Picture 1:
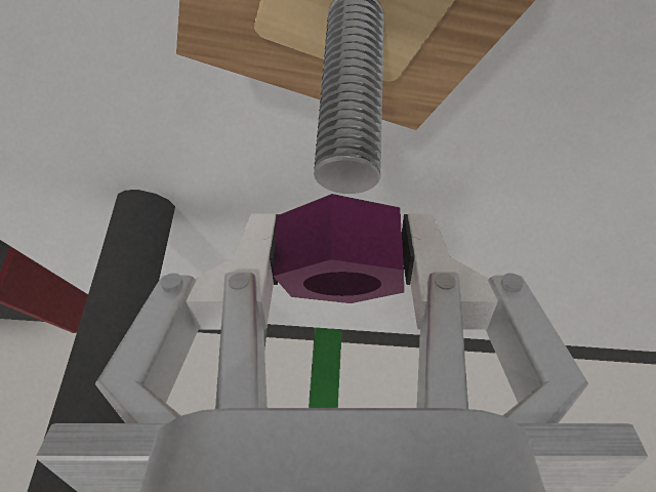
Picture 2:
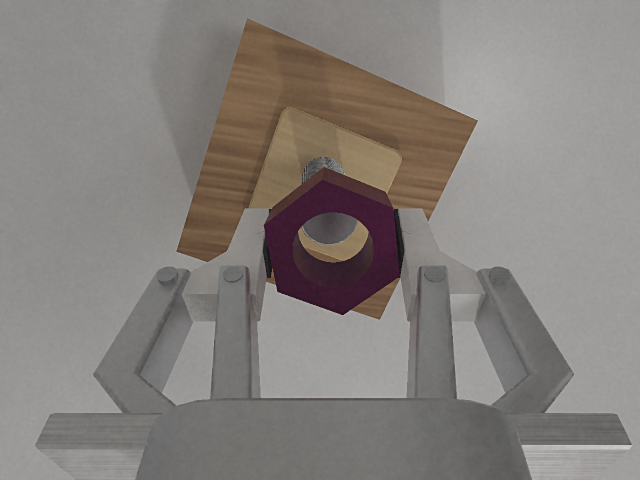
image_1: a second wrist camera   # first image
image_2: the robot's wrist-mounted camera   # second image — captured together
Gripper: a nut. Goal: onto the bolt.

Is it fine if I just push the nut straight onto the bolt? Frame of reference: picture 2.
No. Tilt the nut's rear end 3 degrees to the right, pivoting on its leading end. Move the nut 0.6 mm to the left and 0.8 mm further from the camera. Then guide it straight on.
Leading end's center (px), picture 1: [342, 226]
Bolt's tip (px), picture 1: [346, 178]
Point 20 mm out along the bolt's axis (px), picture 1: [343, 241]
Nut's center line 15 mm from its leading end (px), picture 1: [342, 277]
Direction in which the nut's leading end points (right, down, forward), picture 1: [0.00, -0.92, 0.39]
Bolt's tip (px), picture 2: [329, 217]
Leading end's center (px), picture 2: [333, 229]
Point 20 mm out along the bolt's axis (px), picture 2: [332, 238]
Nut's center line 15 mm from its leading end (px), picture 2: [333, 248]
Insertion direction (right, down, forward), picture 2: [-0.05, -0.34, 0.94]
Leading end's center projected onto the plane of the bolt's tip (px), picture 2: [330, 215]
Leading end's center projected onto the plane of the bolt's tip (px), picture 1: [345, 179]
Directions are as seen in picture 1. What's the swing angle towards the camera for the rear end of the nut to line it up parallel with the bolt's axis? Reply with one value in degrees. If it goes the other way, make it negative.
0
